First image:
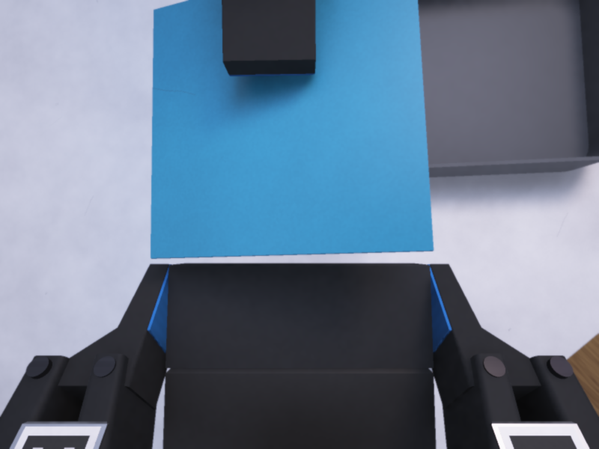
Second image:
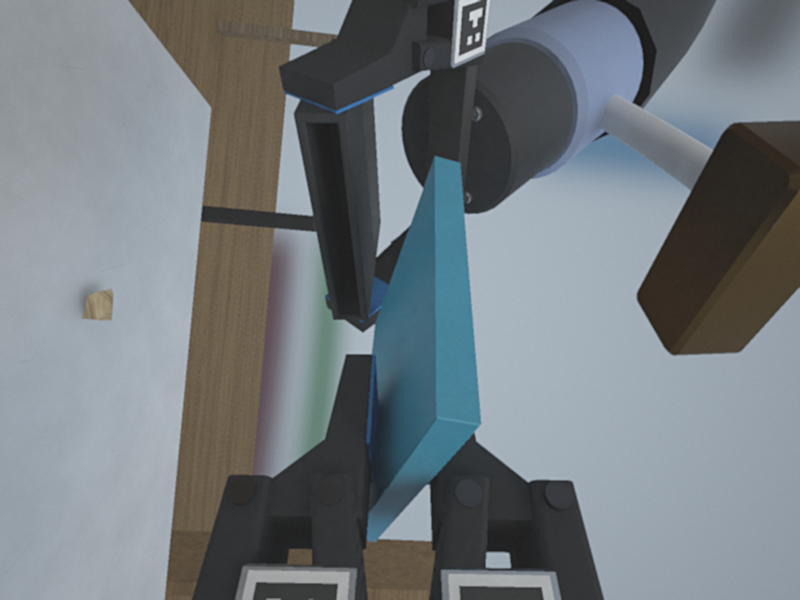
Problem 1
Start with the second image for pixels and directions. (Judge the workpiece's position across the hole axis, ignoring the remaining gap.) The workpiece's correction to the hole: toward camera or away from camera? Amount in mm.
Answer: Toward camera, 1 mm.
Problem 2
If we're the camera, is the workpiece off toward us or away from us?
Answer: away from us
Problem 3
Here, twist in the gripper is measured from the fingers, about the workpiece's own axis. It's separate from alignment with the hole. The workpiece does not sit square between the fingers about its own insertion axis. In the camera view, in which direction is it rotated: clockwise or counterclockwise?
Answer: Clockwise
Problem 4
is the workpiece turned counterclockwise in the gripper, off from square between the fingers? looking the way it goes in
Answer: no
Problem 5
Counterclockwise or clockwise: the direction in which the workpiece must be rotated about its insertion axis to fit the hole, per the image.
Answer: counterclockwise
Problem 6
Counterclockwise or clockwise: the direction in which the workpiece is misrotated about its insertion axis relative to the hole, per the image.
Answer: clockwise
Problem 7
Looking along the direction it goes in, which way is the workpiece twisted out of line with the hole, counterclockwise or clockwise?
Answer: It's twisted 15.8° clockwise out of line.
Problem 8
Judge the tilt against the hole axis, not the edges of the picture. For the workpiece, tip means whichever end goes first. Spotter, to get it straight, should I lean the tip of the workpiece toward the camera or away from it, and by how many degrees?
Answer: Away from the camera, 1.6°
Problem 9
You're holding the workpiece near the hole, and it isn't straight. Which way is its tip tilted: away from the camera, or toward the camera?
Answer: toward
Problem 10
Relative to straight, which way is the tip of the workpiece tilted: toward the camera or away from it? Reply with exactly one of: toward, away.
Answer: toward
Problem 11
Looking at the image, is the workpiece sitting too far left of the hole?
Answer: No
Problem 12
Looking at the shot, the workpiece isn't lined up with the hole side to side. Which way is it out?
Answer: Right
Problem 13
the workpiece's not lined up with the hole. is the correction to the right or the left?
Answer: to the left
